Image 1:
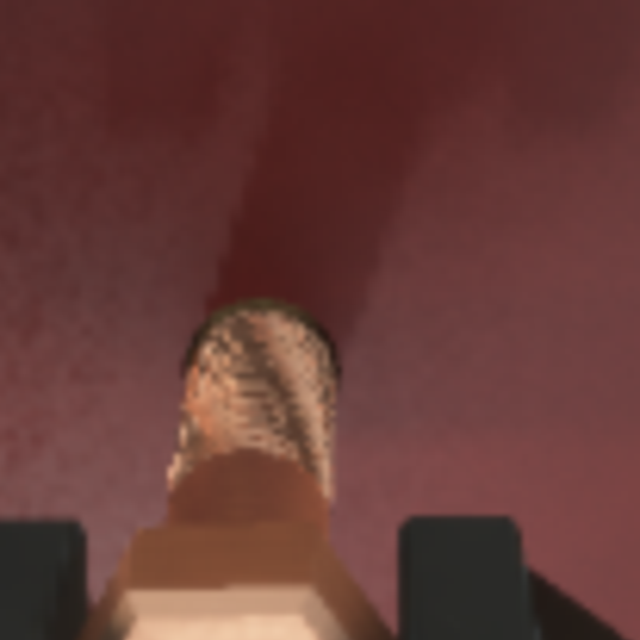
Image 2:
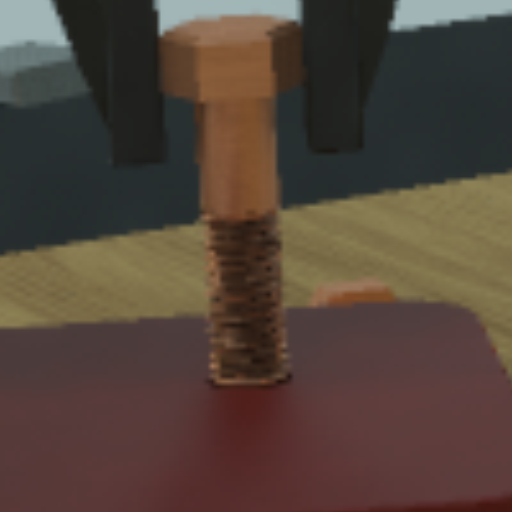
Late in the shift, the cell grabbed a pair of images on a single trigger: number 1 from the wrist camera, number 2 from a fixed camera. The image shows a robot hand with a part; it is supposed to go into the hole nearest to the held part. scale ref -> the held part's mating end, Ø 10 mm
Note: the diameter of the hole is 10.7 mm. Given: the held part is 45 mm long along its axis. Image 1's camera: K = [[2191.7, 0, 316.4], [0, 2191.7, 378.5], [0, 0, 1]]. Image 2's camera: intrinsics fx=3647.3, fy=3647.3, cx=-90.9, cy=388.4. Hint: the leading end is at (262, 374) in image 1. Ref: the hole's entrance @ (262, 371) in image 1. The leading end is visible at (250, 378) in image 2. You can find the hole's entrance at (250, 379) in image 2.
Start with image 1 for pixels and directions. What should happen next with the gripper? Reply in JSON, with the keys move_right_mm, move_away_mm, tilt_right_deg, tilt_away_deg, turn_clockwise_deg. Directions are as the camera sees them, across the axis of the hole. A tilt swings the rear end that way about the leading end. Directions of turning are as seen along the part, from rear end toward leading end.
{"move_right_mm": -0.1, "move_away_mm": -0.1, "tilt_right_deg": 0, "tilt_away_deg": 0, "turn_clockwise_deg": 0}

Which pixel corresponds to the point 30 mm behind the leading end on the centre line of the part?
(241, 589)

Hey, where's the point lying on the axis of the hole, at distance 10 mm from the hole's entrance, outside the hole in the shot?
(255, 433)

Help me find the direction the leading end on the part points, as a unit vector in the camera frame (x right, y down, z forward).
[0.02, -0.40, 0.92]

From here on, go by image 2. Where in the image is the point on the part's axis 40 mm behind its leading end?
(231, 64)

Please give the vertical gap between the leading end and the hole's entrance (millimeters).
0.1 mm

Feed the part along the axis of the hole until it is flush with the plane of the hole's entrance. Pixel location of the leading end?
(250, 379)

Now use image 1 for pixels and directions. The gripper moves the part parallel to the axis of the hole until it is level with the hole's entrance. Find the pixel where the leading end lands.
(262, 373)
